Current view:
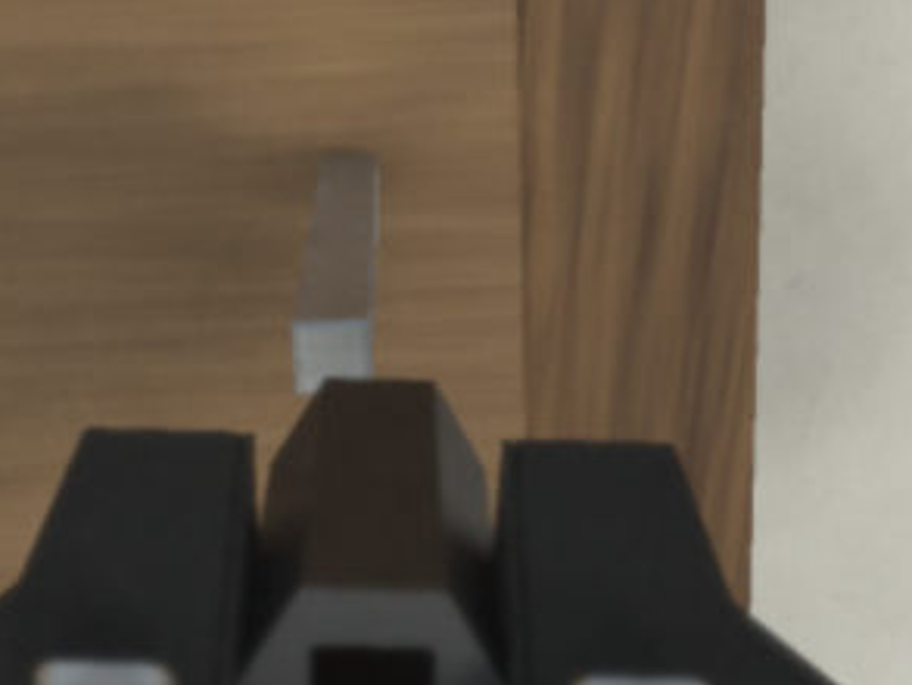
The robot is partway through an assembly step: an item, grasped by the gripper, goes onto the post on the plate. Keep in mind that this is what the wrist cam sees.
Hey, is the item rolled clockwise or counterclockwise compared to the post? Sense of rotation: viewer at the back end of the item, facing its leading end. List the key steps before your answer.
Across its leading end, its midline runs from (276, 461) to (478, 467)
Matched to the post, that would run from (277, 468) to (478, 460)
So it's rolled about 4° clockwise
=> clockwise
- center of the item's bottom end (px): (377, 464)
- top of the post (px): (331, 359)
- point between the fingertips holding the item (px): (375, 525)
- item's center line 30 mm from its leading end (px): (371, 675)
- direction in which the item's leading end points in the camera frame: [0.03, -0.33, 0.94]
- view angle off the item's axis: 22 degrees
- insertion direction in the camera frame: [0.03, -0.33, 0.94]
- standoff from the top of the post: 21.9 mm
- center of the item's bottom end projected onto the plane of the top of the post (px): (379, 363)
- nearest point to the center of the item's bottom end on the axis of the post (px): (321, 459)
